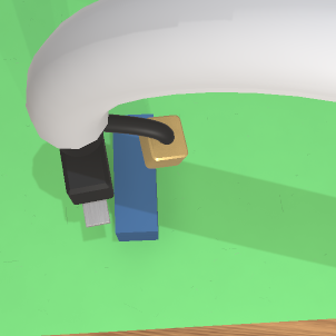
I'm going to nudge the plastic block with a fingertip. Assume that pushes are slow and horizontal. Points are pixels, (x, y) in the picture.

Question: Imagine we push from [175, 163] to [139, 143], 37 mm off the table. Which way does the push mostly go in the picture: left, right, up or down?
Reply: left

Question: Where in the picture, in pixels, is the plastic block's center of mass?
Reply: [135, 178]

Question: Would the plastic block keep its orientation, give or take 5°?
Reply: No
